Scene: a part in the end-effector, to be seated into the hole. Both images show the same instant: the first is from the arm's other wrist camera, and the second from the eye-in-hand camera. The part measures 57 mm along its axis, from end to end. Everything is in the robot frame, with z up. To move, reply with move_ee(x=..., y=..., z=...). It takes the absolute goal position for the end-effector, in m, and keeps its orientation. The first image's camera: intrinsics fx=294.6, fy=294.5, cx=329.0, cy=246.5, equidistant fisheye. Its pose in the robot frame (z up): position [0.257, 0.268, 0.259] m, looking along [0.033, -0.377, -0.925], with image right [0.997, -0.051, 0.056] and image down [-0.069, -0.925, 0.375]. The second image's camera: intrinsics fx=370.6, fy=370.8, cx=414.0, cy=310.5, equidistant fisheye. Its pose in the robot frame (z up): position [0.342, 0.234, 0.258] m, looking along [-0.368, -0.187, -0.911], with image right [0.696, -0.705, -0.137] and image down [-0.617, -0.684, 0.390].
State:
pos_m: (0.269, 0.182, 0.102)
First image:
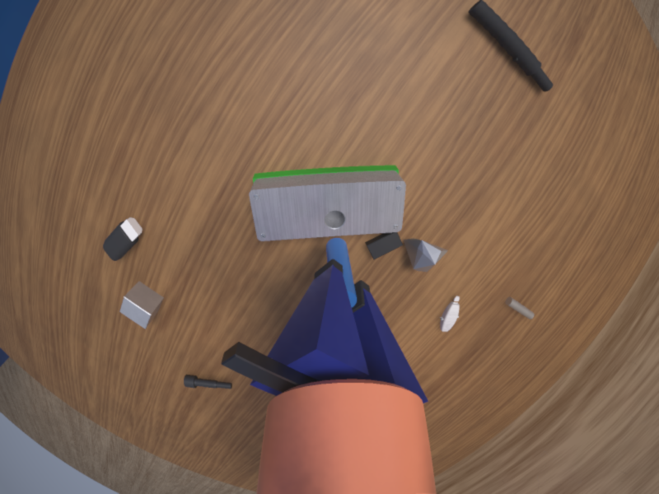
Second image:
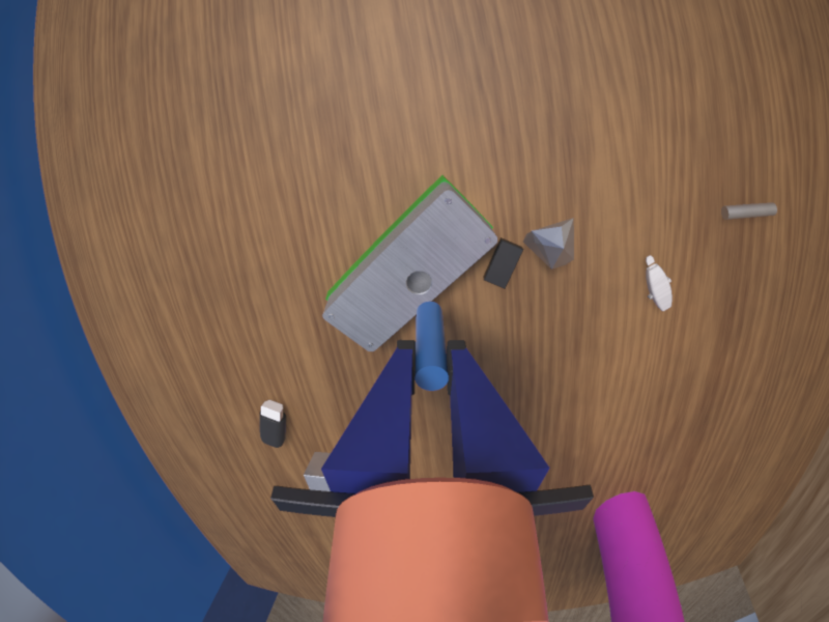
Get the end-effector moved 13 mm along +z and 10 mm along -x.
move_ee(x=0.259, y=0.182, z=0.115)

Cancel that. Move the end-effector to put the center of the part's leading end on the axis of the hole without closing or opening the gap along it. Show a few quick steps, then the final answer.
Now at (0.269, 0.182, 0.102)
Move by (0.001, 0.008, 0.002)
x: 0.269 + 0.001 = 0.270
y: 0.182 + 0.008 = 0.190
z: 0.102 + 0.002 = 0.104
Final answer: move_ee(x=0.270, y=0.190, z=0.104)
